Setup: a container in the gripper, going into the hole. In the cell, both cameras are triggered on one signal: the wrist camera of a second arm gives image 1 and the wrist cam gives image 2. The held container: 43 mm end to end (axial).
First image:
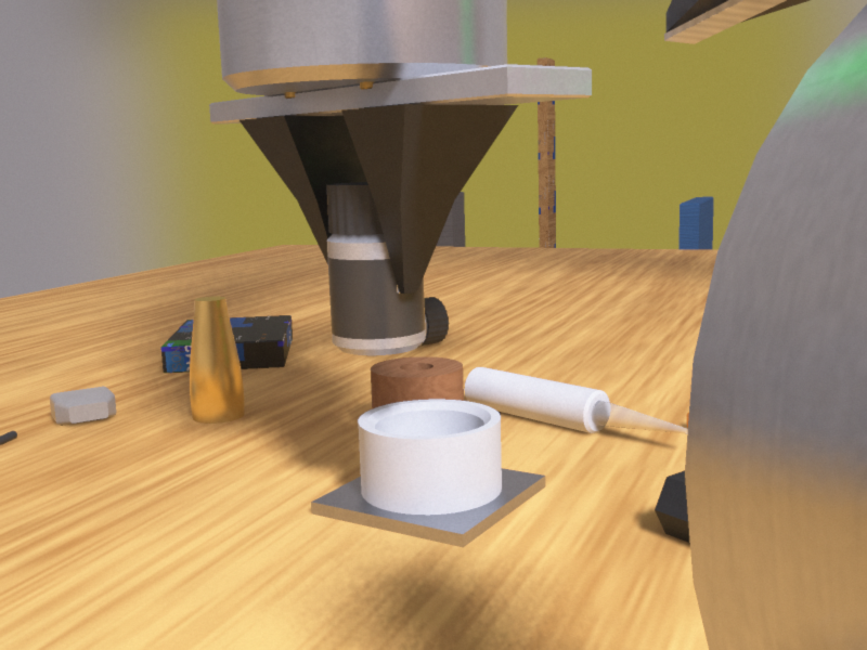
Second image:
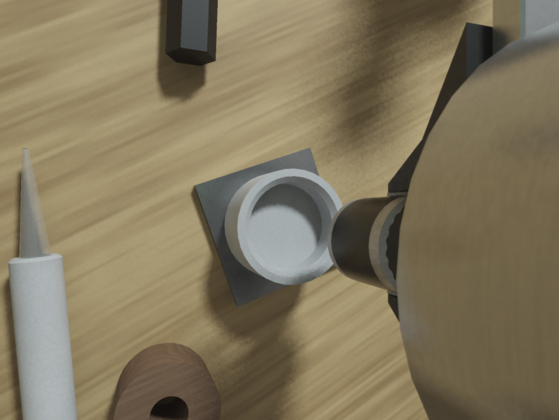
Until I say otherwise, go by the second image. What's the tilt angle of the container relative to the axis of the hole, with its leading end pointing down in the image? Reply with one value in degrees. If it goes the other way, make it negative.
0
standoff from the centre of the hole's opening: 21.3 mm
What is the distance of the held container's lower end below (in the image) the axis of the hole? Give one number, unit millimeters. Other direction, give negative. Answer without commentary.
1.7
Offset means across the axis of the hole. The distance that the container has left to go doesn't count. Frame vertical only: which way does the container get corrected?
Toward the top
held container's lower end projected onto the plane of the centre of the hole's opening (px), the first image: (382, 425)
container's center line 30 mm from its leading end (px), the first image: (374, 232)
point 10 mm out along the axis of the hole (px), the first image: (428, 382)
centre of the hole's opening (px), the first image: (429, 417)
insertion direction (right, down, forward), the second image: [-0.33, 0.00, 0.94]
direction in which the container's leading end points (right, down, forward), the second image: [-0.33, 0.00, 0.94]
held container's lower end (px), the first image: (379, 347)
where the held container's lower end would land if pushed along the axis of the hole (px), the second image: (330, 235)
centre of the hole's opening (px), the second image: (294, 226)
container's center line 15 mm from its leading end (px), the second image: (390, 242)
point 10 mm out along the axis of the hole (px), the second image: (305, 227)
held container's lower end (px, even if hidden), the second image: (361, 239)
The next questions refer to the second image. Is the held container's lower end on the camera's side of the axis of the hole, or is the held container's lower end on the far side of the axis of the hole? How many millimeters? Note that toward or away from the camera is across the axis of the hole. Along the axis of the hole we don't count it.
far side, 13.6 mm
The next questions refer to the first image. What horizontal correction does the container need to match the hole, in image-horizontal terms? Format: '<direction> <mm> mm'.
right 12.6 mm
